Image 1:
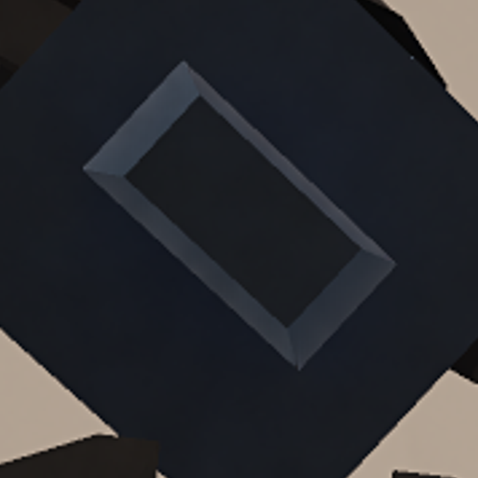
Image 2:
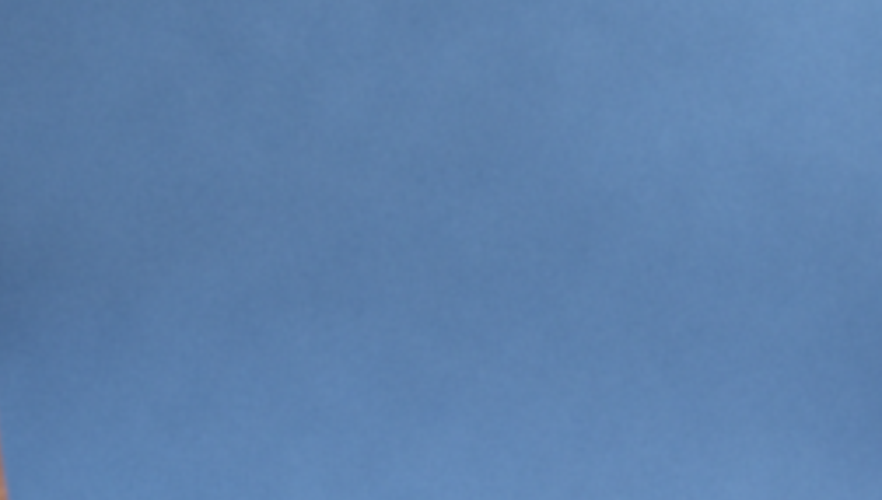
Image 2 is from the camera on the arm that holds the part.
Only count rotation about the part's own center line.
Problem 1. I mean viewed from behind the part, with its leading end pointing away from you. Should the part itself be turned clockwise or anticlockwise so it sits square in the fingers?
Clockwise

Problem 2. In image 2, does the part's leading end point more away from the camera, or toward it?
Away
